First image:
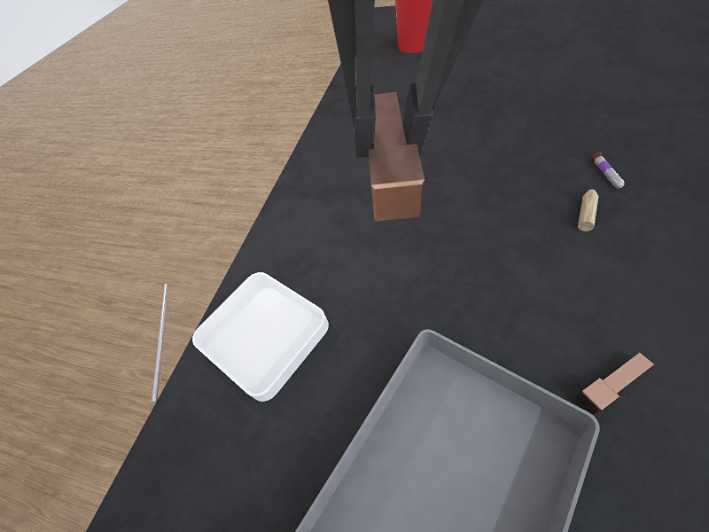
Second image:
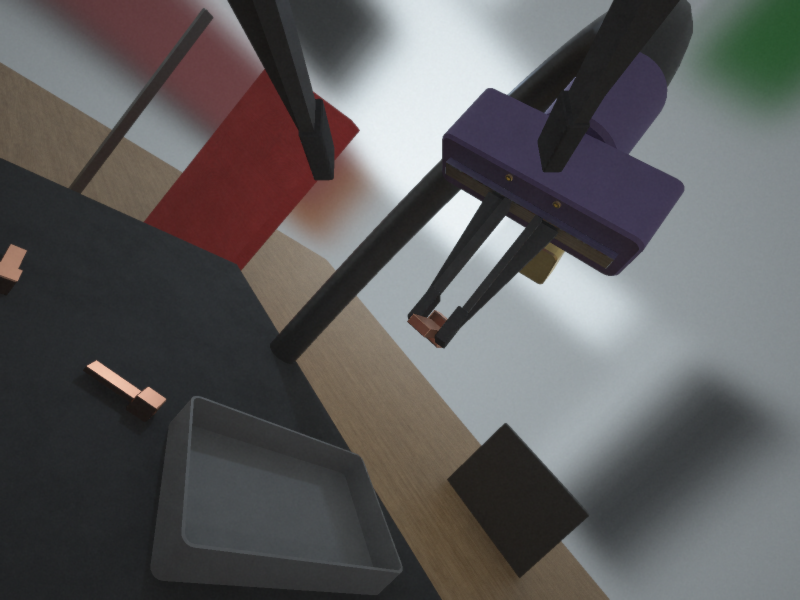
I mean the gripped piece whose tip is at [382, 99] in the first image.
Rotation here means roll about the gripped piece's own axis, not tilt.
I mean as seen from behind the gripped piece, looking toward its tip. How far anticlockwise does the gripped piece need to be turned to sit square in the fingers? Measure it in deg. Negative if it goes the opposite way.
-5
